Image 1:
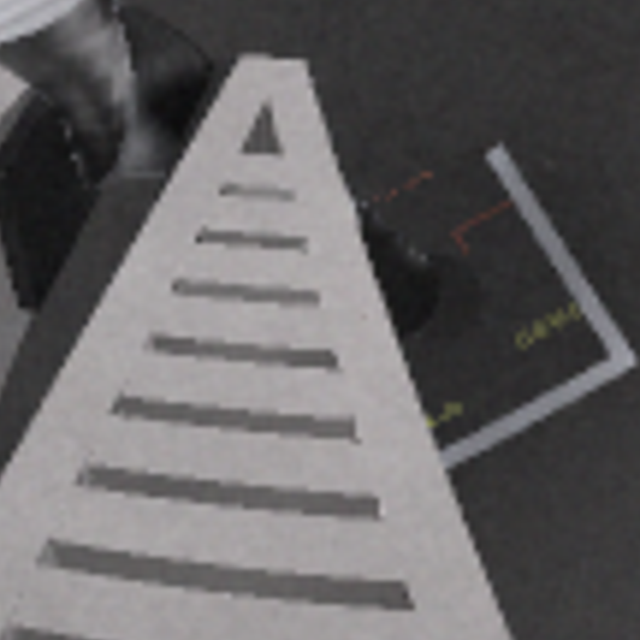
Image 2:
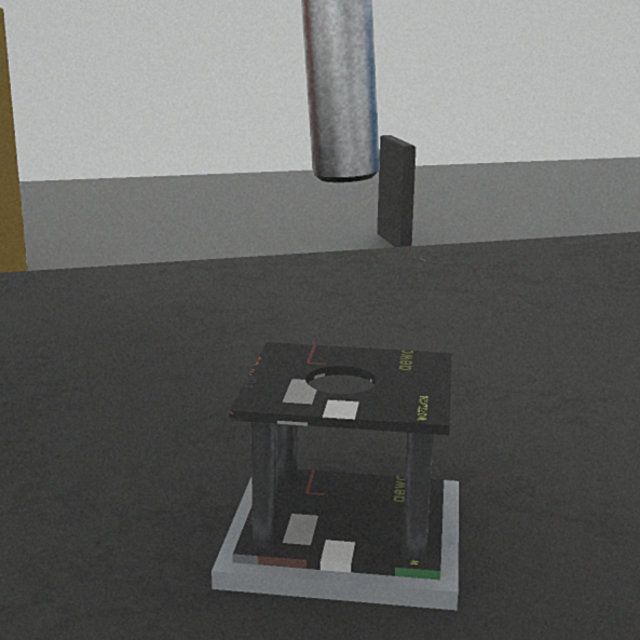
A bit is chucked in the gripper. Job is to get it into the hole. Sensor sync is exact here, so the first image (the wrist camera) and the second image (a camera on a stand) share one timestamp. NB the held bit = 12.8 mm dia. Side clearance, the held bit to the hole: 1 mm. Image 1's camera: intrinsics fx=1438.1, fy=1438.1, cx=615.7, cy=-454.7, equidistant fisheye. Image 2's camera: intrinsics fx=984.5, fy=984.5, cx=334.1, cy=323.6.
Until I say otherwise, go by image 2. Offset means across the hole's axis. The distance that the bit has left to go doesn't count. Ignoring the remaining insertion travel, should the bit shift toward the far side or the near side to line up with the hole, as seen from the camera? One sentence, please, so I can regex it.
It should shift toward the far side.
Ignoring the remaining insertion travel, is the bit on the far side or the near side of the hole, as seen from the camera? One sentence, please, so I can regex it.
It is on the near side.
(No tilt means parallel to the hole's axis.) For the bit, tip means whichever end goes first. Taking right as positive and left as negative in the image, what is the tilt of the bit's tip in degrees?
4°
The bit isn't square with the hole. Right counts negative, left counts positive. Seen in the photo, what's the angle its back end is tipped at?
4°
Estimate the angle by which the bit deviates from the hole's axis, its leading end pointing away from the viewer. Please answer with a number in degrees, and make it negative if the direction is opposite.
-1
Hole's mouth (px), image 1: (437, 297)
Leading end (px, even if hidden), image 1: (392, 292)
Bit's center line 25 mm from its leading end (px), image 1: (355, 267)
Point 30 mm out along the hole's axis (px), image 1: (412, 289)
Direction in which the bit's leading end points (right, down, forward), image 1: [0.03, 0.59, 0.81]
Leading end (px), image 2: (346, 177)
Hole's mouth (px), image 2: (341, 379)
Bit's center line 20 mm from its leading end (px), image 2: (340, 69)
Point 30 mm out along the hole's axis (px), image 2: (344, 237)
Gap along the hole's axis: 42.0 mm
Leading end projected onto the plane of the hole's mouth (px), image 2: (342, 382)
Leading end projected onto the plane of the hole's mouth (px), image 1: (431, 303)
